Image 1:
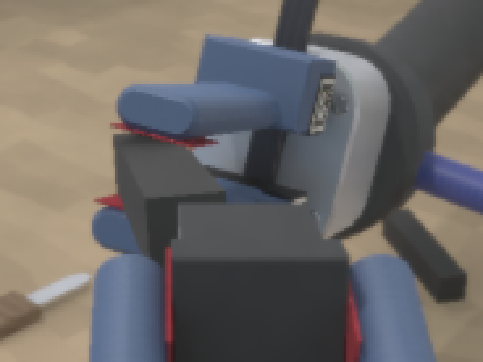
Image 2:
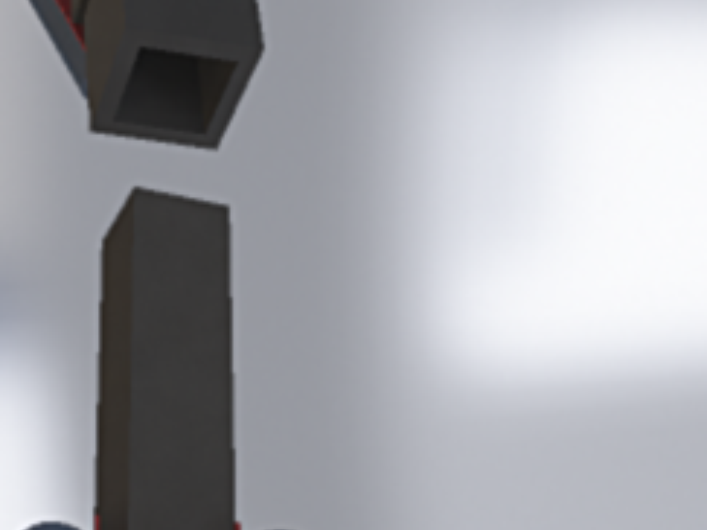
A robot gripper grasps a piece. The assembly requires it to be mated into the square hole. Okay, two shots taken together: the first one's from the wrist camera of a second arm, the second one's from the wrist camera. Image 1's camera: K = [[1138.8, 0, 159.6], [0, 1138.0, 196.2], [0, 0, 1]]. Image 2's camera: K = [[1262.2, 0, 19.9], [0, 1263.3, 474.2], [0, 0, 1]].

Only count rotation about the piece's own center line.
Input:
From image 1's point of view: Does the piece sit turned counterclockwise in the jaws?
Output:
yes

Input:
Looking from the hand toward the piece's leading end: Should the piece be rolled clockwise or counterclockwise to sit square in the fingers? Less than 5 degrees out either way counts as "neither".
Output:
counterclockwise

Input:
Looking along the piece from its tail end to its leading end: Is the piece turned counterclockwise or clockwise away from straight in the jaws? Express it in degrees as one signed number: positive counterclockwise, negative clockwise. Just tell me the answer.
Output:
-16
